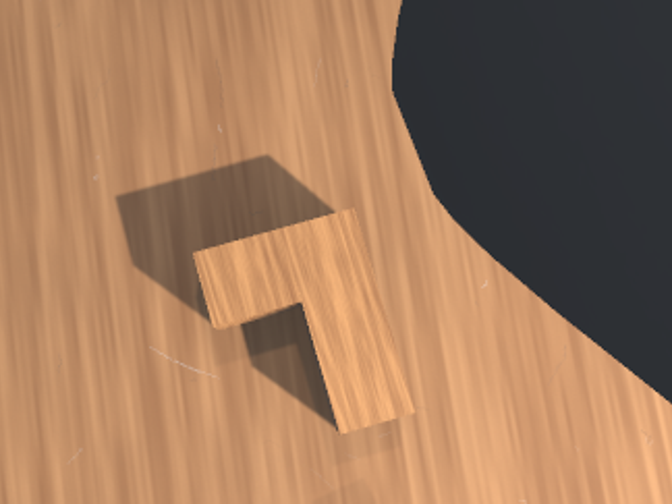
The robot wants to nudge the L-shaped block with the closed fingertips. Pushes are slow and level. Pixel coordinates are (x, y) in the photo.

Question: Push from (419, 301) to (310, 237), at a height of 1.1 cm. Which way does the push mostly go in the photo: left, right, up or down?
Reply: left

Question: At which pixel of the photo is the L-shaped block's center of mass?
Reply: (315, 309)

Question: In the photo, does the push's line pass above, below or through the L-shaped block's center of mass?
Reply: Above it

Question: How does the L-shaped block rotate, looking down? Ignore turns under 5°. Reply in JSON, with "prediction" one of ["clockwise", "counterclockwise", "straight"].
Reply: {"prediction": "counterclockwise"}
